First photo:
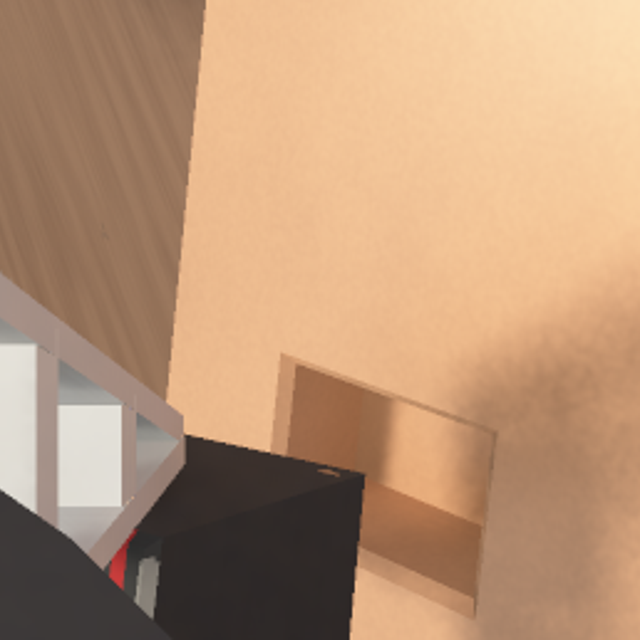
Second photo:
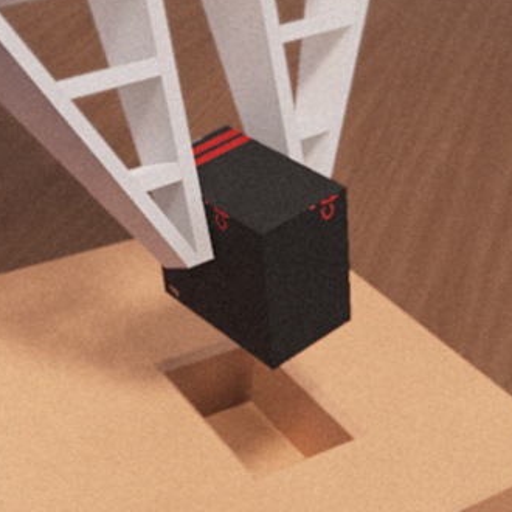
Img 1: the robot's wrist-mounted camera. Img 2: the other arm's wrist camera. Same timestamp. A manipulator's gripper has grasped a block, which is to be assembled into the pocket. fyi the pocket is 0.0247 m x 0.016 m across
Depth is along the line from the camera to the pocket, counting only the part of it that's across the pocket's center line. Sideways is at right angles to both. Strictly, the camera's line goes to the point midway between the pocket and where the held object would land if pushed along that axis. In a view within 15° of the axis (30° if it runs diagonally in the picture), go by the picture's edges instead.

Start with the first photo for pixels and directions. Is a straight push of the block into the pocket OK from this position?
No. Swing the block's tail end 7° down in the image and 6° farther from the camera, pivoting on its leading end. Twist it 8° clockwise, as seen from its tail end. Then push it straight in.

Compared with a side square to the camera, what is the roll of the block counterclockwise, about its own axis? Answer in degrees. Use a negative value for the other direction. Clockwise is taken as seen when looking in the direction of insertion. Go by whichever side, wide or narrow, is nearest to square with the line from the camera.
-24
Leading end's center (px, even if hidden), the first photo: [258, 531]
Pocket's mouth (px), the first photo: [372, 479]
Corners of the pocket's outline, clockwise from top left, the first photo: [287, 366], [485, 439], [466, 604], [272, 515]
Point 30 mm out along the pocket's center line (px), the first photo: [100, 624]
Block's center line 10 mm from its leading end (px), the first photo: [164, 563]
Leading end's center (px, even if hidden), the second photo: [255, 309]
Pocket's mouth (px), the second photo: [256, 397]
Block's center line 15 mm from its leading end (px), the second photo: [247, 216]
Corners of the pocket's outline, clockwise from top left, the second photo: [163, 365], [255, 335], [356, 432], [257, 471]
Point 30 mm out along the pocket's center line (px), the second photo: [270, 211]
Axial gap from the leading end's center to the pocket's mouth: 15.0 mm
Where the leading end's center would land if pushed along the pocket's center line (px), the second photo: [249, 399]
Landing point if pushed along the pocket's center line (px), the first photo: [375, 470]

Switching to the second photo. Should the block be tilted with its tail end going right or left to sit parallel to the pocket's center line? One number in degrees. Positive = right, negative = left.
7

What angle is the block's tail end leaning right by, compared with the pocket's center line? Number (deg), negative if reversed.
-7
